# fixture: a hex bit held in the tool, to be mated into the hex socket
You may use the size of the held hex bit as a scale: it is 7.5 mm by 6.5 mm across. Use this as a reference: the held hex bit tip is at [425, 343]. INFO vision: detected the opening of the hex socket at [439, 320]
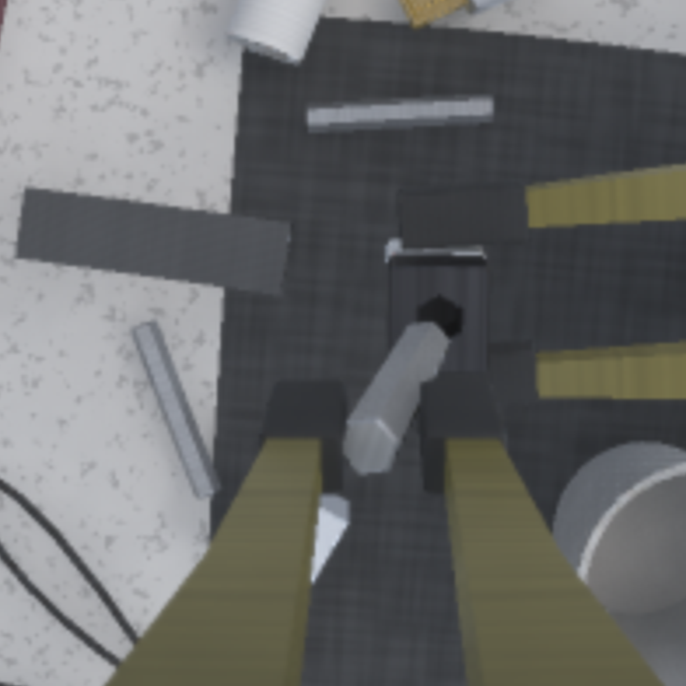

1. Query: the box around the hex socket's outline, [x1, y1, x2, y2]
[417, 298, 460, 343]
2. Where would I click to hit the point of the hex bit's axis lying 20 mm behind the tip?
[404, 380]
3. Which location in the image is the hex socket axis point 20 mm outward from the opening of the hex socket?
[445, 355]
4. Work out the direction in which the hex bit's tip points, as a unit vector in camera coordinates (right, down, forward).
[0.15, -0.31, 0.94]
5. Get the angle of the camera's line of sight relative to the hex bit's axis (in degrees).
17 degrees
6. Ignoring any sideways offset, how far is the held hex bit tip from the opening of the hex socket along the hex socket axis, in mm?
Hard to tell from nearly end-on: about 0 to 14 mm. A look from the side would settle it.
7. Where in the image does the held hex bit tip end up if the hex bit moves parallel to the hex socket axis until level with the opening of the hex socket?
[423, 328]
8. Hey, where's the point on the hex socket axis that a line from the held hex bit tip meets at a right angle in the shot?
[441, 335]
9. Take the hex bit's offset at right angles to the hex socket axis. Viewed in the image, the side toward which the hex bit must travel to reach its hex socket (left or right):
Right
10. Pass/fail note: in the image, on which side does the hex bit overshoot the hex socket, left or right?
Left
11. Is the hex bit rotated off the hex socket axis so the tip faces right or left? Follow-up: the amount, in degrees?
right, 10 degrees
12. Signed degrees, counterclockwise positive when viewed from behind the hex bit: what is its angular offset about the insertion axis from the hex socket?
-19
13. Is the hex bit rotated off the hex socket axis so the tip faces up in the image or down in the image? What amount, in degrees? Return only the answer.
0 degrees
